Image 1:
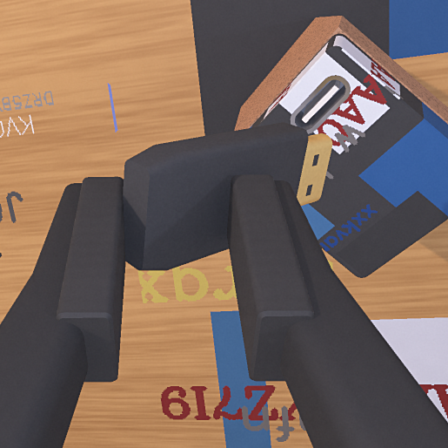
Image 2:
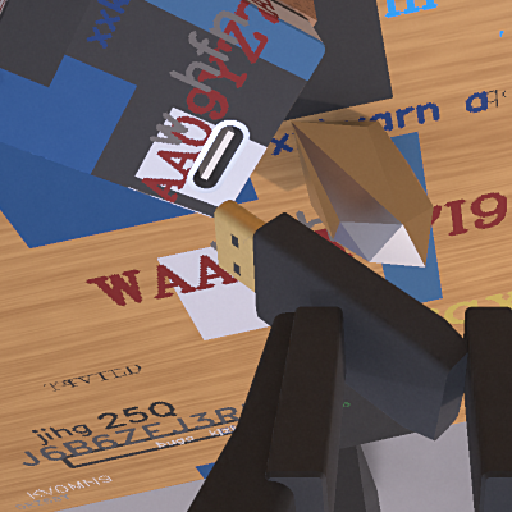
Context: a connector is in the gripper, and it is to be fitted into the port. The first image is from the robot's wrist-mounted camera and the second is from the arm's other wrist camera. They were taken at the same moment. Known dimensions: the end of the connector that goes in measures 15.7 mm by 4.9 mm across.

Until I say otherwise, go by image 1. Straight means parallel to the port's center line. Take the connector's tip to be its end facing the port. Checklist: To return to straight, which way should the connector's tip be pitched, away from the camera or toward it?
The tip should be pitched 6° toward the camera.
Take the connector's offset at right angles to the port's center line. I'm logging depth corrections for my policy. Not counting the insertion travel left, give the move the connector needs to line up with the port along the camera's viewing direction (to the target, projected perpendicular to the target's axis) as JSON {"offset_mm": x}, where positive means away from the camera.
{"offset_mm": -3}
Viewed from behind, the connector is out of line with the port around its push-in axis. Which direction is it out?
Counterclockwise
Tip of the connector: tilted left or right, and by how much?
Right by 32°
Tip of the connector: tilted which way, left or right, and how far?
32° to the right
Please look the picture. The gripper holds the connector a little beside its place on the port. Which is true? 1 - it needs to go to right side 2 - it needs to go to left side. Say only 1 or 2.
2
